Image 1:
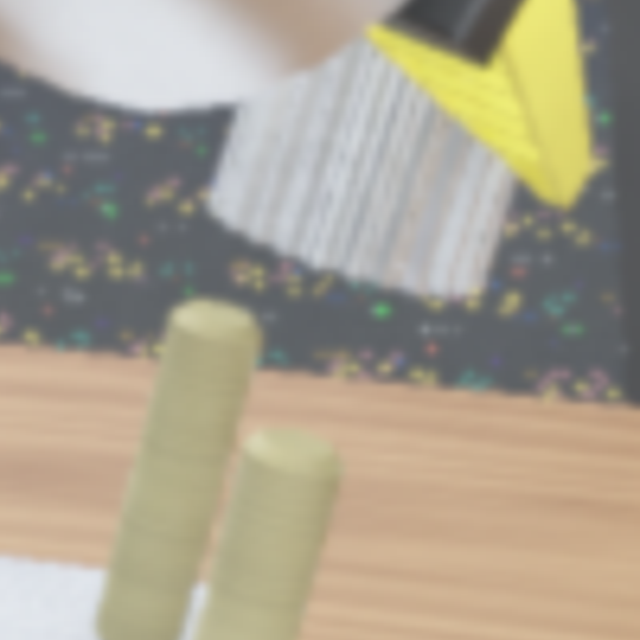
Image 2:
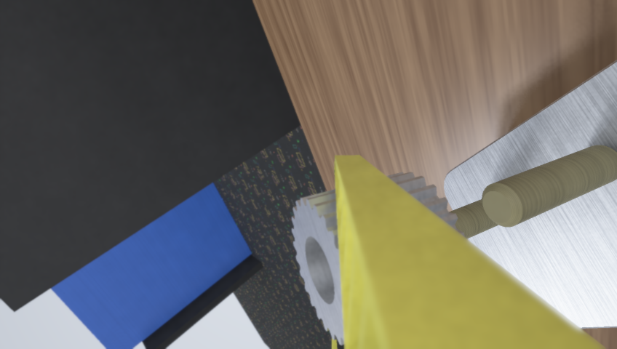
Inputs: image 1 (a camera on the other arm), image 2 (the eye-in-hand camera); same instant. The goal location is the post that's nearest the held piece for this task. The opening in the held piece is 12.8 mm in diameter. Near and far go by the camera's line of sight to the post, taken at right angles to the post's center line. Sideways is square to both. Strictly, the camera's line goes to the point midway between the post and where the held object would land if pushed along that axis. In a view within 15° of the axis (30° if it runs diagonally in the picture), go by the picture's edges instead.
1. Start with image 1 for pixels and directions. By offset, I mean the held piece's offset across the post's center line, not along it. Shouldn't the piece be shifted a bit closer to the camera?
Yes
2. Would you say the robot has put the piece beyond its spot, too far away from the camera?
Yes
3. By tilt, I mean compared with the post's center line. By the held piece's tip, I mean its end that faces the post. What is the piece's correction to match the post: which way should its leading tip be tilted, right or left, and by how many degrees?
Right, 2.6 degrees
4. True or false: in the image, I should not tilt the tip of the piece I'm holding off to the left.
True
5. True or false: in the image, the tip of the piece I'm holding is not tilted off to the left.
False
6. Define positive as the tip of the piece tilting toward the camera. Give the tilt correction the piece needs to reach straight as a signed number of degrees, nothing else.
-2.5
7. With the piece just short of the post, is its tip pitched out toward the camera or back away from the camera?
Out toward the camera
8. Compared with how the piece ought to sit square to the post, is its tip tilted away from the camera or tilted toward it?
Toward it
